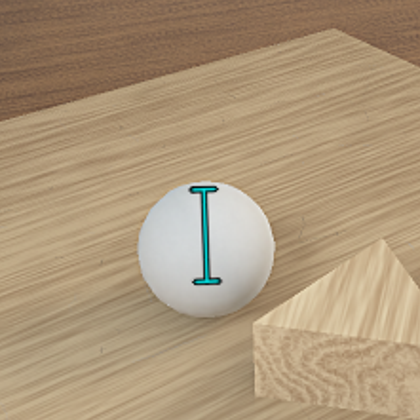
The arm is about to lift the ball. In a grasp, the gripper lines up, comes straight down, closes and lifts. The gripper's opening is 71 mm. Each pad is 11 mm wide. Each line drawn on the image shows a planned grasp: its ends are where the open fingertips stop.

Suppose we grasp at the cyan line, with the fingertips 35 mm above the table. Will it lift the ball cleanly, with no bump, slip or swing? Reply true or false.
true
